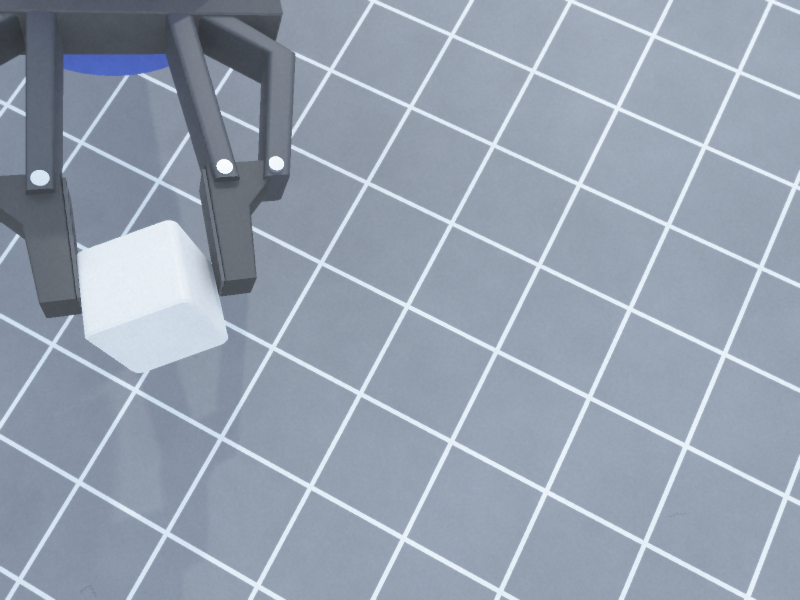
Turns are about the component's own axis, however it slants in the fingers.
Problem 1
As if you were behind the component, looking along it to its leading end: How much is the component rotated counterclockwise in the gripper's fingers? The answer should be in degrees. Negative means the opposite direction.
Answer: -24
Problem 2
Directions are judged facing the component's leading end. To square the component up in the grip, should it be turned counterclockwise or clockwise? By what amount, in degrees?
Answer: 24 degrees clockwise
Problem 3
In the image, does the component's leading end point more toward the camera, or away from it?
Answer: toward
